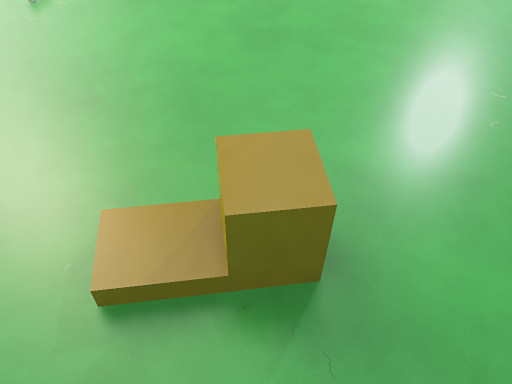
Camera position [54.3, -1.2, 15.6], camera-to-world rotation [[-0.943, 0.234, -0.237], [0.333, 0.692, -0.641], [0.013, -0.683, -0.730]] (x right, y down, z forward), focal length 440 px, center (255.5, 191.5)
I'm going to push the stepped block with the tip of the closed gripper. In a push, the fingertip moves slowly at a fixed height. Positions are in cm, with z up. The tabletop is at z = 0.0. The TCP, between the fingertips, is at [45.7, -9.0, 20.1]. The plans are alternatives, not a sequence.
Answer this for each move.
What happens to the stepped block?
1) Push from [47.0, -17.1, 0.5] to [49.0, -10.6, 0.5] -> It slides, and turns clockwise by about 55° (seen from above).
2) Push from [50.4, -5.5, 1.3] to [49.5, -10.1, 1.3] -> It slides, and turns counterclockwise by about 30° (seen from above).
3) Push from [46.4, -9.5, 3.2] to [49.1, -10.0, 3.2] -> It slides, and turns clockwise by about 20° (seen from above).
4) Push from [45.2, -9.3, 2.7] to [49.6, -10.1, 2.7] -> It slides, and turns clockwise by about 25° (seen from above).
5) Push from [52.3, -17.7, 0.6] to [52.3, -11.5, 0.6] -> It slides, and turns counterclockwise by about 45° (seen from above).
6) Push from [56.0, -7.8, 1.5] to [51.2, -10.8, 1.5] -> It slides, and turns counterclockwise by about 35° (seen from above).
